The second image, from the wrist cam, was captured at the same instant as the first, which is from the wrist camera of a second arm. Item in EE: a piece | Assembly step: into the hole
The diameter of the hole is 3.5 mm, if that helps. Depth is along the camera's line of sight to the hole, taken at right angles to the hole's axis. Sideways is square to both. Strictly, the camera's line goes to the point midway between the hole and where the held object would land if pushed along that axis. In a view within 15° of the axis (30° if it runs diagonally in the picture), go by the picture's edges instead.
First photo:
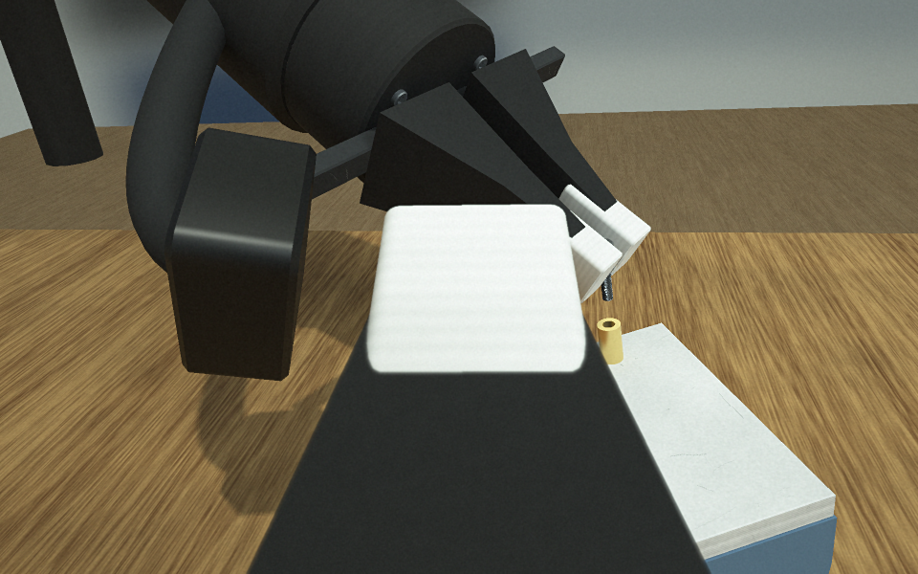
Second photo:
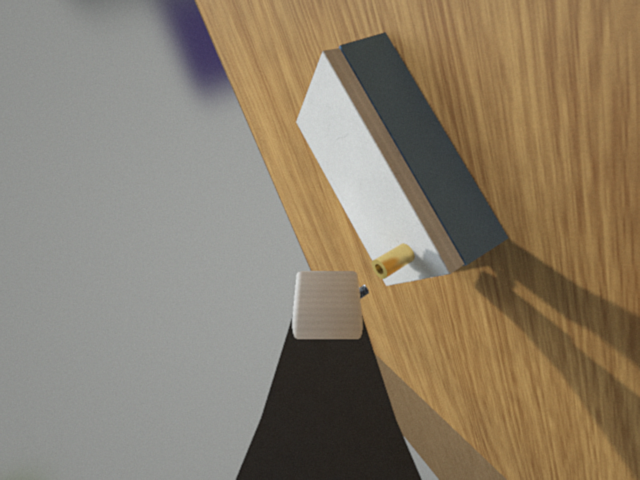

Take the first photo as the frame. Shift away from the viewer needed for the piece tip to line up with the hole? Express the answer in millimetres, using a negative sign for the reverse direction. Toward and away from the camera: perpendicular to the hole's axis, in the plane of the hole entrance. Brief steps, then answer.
The first photo: tip at (607, 298), hole at (608, 324)
The second photo: tip at (366, 289), hole at (379, 269)
Let g be the gap along the axis, d the offset away from the first photo's camera, and s the offset to the right in the first photo
s ≈ 0.4 mm
In the first photo it looks 7.0 mm out along the axis: 0.83 g + 0.55 d = 7.0
In the second photo it looks 2.9 mm across the axis (down is positive): 0.88 d - 0.48 s = 2.9
Solving: g = 6.1 mm, d = 3.5 mm
Final answer: -3.5
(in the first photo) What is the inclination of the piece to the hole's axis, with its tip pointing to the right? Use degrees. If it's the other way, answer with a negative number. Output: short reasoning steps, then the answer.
Tip at (607, 298)
10 mm back along its center line: (604, 267)
If it were straight, that would be at (604, 267)
The difference has a component of 0.0 px to the right
At about 3.81 px/mm, that's 0.0 / 3.81 = 0.0 mm
Its rear end leans asin(0.0 / 10) = 0° that way
Final answer: 0
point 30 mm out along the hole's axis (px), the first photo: (598, 226)
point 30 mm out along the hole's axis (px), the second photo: (290, 323)
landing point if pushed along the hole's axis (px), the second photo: (381, 279)
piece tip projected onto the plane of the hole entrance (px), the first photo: (609, 317)
